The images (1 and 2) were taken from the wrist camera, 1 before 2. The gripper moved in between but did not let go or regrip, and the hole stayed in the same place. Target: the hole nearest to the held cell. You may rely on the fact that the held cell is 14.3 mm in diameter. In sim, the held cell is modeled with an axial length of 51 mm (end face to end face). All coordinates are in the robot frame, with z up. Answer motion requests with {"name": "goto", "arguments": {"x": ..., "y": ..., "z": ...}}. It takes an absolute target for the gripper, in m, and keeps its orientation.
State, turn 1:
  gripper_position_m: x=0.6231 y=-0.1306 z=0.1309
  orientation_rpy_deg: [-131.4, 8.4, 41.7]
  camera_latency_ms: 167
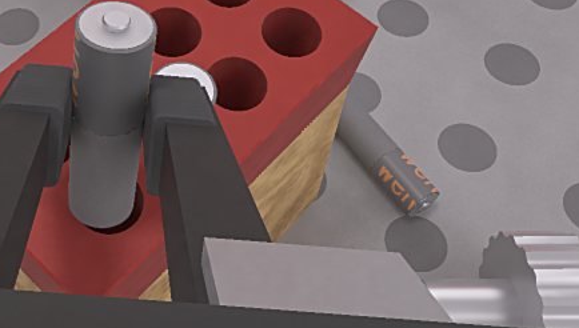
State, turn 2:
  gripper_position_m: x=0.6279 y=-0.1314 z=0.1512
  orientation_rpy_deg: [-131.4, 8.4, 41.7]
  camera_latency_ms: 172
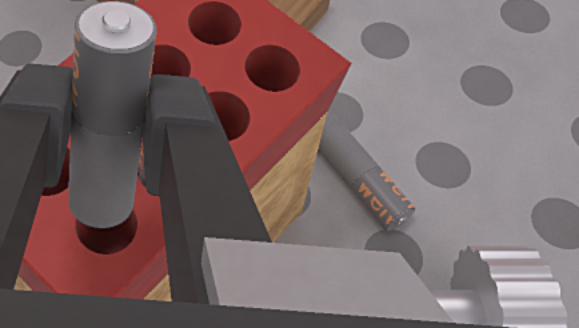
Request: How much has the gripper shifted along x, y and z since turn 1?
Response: x=0.0048 y=-0.0008 z=0.0203
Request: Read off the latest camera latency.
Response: 172 ms
